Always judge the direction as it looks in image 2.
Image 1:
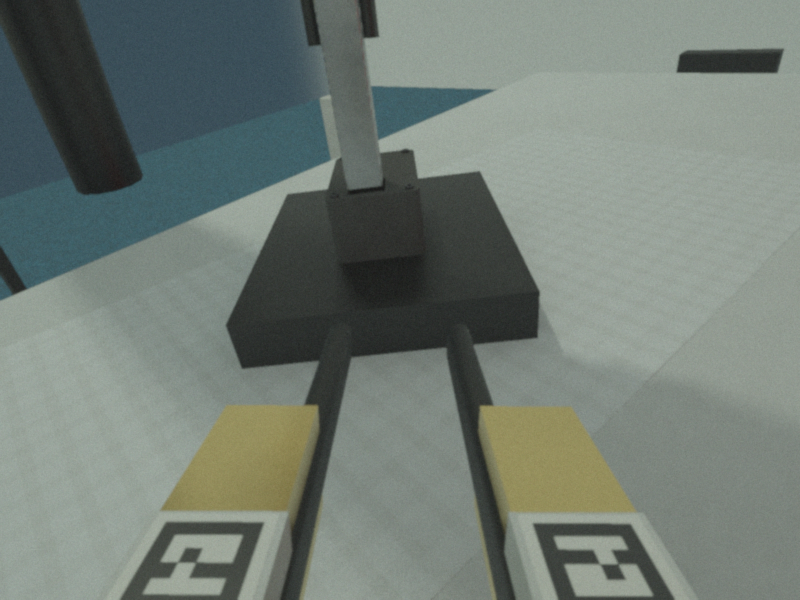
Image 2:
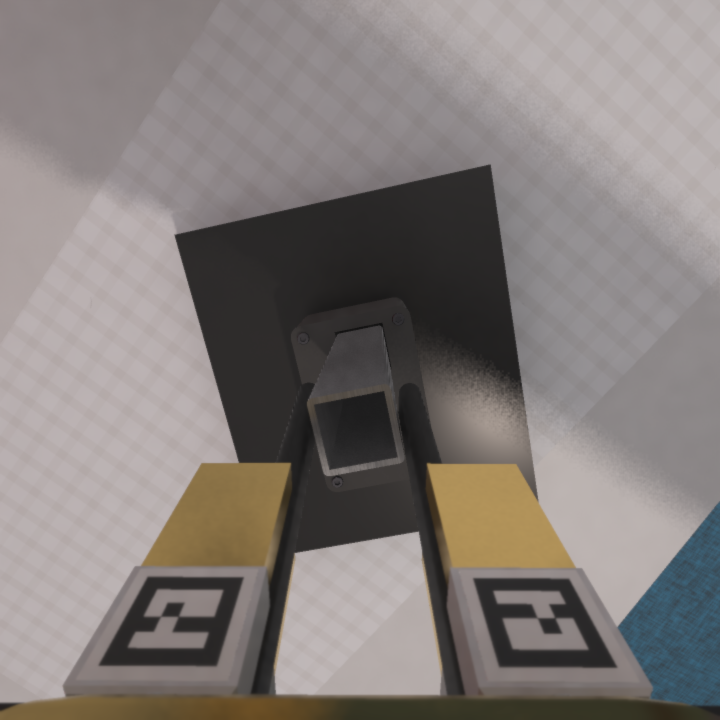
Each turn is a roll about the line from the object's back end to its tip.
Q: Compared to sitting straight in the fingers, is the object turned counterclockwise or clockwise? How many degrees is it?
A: counterclockwise, 12.1 degrees
